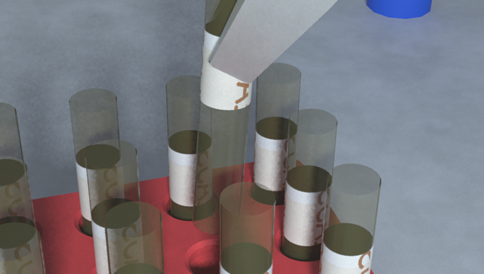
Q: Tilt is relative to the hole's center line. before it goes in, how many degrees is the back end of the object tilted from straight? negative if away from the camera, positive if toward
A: -5°
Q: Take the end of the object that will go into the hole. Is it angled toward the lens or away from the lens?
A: Toward the lens
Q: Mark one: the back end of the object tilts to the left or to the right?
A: right
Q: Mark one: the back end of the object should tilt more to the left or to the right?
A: left
